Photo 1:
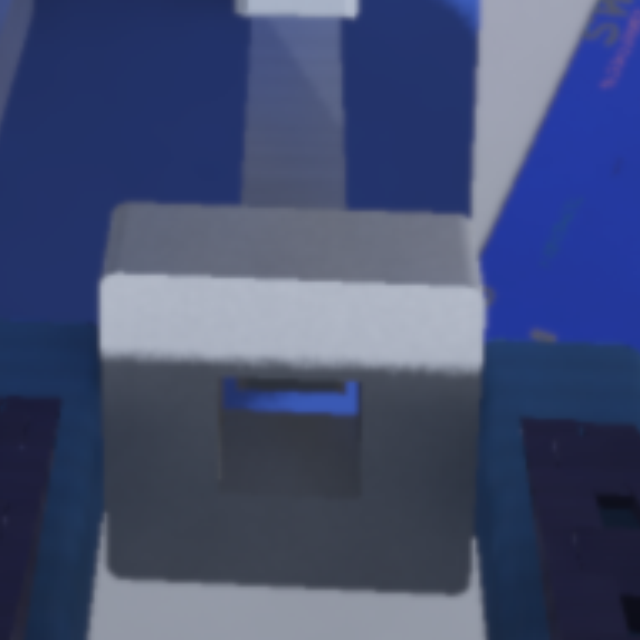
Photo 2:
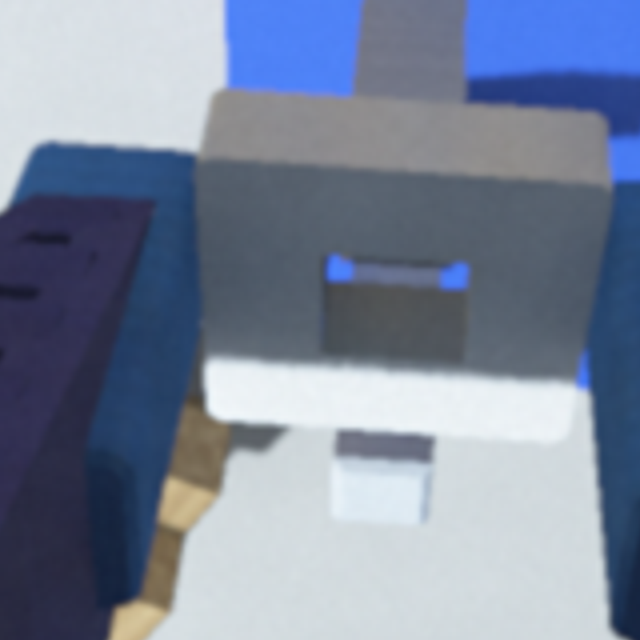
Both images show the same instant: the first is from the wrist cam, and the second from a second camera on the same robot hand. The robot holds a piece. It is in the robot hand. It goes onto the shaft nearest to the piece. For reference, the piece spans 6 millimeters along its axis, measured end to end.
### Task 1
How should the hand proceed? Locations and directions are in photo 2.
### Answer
It's lined up and straight, so push it straight on.
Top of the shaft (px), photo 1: [291, 355]
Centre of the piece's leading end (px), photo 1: [290, 355]
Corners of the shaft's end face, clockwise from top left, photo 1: [246, 315], [337, 318], [336, 394], [246, 390]
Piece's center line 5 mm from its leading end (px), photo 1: [289, 421]
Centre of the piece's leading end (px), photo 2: [400, 236]
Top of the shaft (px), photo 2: [398, 233]
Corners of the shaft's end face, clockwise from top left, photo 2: [352, 196], [449, 202], [443, 269], [350, 262]
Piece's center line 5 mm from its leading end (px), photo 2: [396, 295]
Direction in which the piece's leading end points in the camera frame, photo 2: [0.05, -0.66, 0.75]
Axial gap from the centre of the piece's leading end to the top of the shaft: 0.1 mm
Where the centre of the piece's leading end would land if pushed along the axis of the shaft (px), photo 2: [400, 234]
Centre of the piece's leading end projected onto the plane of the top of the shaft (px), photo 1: [290, 353]
